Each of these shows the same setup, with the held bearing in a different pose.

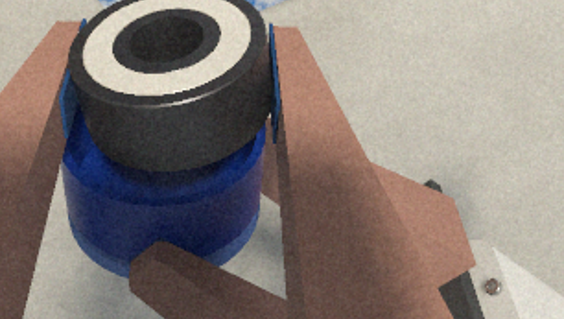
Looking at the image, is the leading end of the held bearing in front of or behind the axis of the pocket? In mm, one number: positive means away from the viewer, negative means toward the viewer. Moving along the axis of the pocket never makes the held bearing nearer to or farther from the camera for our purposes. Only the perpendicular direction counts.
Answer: 0.9
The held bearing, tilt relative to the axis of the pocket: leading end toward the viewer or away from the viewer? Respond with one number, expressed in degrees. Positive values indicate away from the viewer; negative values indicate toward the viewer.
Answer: 0
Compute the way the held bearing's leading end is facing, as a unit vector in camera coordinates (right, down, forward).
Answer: [0.12, 0.81, 0.58]

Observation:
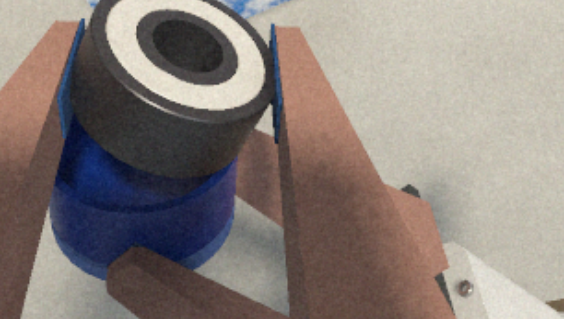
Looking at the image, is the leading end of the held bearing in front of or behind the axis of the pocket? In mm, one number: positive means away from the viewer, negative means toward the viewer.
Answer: -3.4
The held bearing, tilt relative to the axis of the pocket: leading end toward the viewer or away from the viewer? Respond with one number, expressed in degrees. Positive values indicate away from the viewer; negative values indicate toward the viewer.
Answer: 6
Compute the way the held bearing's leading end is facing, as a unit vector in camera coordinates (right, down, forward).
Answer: [-0.38, 0.72, 0.57]
